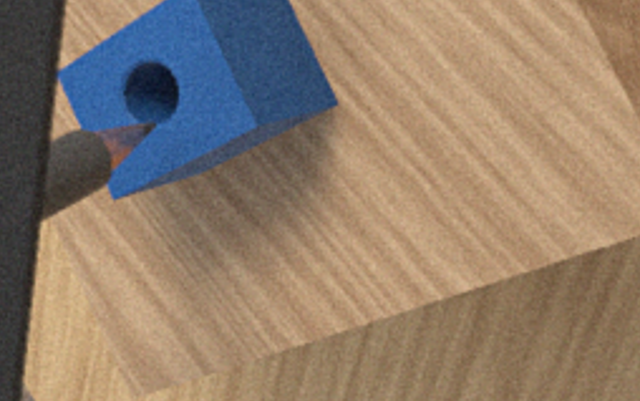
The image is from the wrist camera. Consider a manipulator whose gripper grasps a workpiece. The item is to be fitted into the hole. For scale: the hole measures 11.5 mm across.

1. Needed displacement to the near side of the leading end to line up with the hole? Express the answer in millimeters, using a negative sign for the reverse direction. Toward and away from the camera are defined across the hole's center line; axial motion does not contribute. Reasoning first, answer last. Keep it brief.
Leading end at [153, 124], hole at [148, 94]
Gap along the axis ≈ 7.5 mm
Pushed straight in, it lands at [176, 119]
Its miss has a component of 22.8 px to the near side
Scale that way ≈ 4.93 px/mm
Offset = 22.8 / 4.93 = 4.6 mm
So: -4.6
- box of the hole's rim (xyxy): [122, 62, 177, 125]
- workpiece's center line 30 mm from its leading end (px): [53, 176]
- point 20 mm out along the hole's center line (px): [83, 107]
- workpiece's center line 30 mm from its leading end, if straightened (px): [48, 150]
